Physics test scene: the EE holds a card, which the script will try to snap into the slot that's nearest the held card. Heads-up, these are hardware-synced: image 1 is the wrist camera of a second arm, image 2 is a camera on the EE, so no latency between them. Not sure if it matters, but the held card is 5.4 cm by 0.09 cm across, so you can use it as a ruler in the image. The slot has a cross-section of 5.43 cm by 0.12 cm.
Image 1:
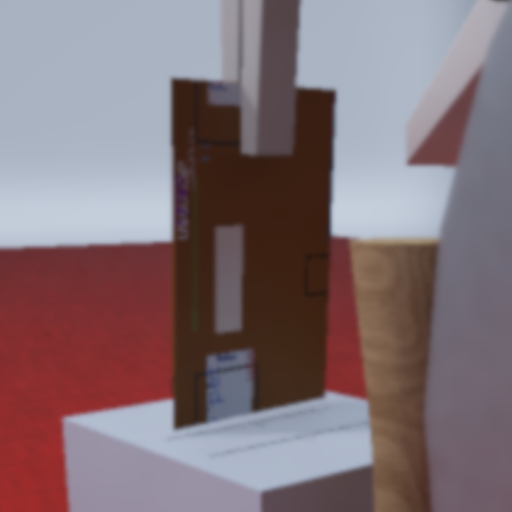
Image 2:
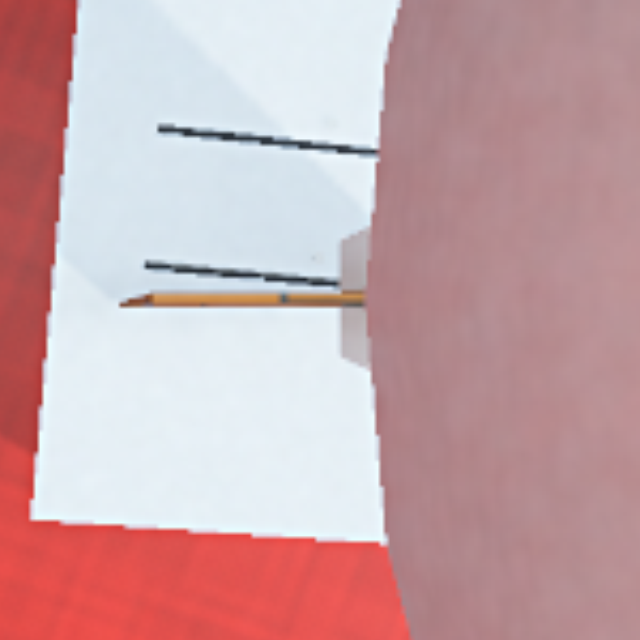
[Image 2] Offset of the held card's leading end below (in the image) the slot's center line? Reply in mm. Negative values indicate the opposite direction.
3.6
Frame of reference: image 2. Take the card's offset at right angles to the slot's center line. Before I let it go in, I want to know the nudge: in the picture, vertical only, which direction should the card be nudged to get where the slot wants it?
Up
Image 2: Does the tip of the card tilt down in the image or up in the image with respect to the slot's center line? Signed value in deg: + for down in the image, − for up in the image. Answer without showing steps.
4
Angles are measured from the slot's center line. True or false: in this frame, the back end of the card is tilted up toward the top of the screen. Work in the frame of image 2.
True
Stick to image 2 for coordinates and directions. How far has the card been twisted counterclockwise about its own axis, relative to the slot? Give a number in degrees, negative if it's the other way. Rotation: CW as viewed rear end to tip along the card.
5
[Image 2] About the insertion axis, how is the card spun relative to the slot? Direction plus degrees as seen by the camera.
CCW 5°
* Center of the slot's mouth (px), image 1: [252, 422]
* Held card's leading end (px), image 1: [253, 412]
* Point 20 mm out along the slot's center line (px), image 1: [249, 349]
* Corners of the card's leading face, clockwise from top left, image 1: [177, 429], [319, 398], [321, 398], [179, 429]
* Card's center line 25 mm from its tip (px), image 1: [255, 323]
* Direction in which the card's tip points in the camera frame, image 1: [-0.04, 0.96, 0.27]
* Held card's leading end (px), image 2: [293, 305]
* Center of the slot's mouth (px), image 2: [315, 281]
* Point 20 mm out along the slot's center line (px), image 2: [340, 288]
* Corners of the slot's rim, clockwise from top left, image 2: [151, 262], [475, 292], [474, 300], [150, 269]
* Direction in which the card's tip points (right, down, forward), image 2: [-0.13, 0.01, 0.99]
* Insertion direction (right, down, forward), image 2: [-0.13, -0.06, 0.99]
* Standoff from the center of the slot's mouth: 1.5 mm
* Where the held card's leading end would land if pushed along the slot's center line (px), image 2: [292, 304]
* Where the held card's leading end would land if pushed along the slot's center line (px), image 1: [254, 418]
